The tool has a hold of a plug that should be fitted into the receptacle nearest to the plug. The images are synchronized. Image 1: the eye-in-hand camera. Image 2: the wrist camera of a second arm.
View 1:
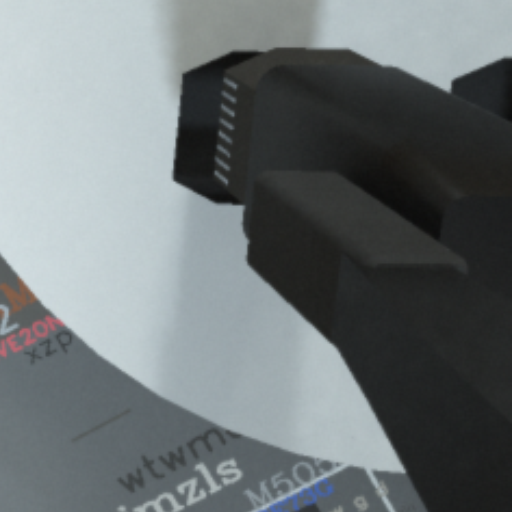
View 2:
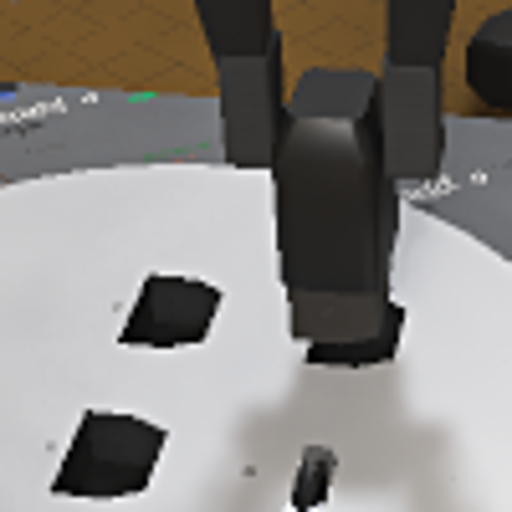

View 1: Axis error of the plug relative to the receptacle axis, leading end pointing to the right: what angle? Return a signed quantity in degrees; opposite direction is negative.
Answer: -0.4

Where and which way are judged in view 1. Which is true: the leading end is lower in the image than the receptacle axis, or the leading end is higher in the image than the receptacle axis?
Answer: Higher

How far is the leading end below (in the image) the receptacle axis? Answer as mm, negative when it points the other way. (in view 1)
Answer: -2.5

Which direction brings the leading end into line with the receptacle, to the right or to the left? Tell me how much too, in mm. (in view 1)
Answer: Left, 1.8 mm

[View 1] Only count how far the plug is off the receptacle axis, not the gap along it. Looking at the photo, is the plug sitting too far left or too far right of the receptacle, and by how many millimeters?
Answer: Too far right, 1.8 mm
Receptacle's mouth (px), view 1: [237, 128]
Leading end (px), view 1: [277, 125]
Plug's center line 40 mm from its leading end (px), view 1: [486, 266]
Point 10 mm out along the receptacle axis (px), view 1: [274, 155]
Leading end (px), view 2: [343, 309]
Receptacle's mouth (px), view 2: [358, 330]
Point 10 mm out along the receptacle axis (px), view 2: [356, 283]
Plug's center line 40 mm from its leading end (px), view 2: [333, 106]
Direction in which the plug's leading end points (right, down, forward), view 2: [0.01, 0.87, 0.49]
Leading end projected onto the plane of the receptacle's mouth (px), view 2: [344, 338]
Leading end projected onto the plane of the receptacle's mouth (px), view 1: [254, 109]

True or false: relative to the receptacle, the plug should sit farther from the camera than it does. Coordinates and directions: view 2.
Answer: True

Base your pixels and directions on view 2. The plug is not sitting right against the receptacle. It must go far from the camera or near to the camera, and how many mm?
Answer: Far from the camera, by 2.1 mm.
